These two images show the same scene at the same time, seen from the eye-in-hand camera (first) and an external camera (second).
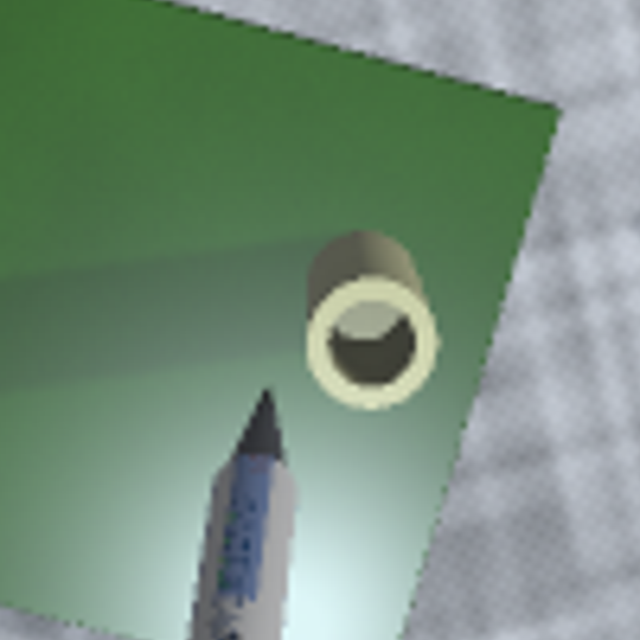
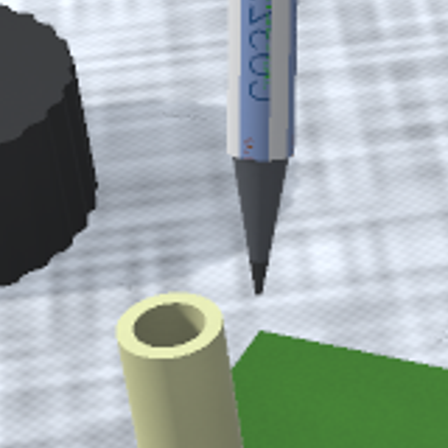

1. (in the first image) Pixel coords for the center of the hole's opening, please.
(371, 344)
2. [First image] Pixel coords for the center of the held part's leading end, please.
(267, 391)
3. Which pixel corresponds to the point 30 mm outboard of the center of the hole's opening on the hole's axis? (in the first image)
(382, 404)
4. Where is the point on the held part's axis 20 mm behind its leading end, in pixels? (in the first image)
(251, 512)
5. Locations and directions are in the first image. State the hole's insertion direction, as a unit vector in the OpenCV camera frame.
[0.05, -0.31, 0.95]
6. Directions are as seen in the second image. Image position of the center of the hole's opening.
(169, 325)
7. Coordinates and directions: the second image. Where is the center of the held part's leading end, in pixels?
(258, 294)
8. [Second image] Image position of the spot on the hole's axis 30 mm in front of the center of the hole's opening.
(130, 100)
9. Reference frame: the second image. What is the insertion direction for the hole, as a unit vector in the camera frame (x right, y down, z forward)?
[0.02, 0.79, 0.61]
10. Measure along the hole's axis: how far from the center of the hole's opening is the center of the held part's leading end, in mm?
1.4 mm
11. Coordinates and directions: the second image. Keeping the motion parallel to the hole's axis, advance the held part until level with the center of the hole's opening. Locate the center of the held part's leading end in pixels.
(260, 304)
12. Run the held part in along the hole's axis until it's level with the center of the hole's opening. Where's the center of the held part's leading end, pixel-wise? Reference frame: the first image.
(268, 388)
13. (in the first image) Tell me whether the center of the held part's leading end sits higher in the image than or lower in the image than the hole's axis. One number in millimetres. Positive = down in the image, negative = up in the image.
4.3
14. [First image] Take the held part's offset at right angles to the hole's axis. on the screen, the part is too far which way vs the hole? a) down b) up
a
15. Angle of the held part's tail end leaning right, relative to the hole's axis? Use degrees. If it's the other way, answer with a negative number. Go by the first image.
-2.9
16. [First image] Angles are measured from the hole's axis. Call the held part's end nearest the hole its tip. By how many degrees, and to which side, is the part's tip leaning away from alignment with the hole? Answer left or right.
2.9 degrees, right
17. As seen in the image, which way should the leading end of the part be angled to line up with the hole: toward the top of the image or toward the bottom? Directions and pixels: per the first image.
bottom
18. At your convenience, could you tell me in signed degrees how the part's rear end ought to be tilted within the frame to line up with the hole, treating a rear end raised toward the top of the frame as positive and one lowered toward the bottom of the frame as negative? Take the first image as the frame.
+20.9°
